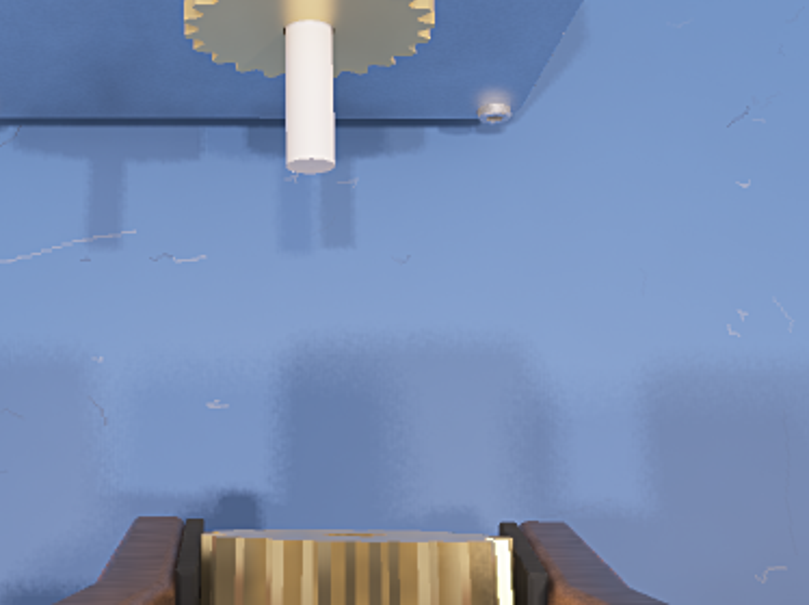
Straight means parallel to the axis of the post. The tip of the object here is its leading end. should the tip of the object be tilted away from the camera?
yes
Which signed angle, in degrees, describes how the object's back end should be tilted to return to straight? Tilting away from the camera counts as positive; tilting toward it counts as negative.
-3°
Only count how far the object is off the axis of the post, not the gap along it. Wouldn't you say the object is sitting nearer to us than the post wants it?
Yes
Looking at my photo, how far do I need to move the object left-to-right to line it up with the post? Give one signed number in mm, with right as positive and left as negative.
-4.4 mm
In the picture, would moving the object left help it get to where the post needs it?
Yes
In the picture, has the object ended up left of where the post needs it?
No
